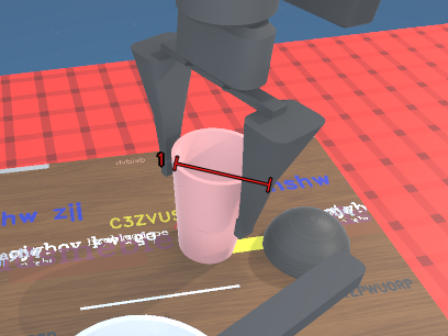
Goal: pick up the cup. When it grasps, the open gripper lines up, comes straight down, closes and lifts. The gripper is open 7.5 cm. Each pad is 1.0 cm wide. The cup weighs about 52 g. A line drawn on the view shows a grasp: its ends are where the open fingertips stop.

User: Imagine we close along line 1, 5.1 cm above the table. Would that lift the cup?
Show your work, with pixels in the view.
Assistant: Open fingertips: (175, 163) and (269, 184)
Way in: clear.
The fingers overlap it by 4.0 cm from their tips.
They meet a corner or a slope.
That's too steep for friction to hold.
Answer: No
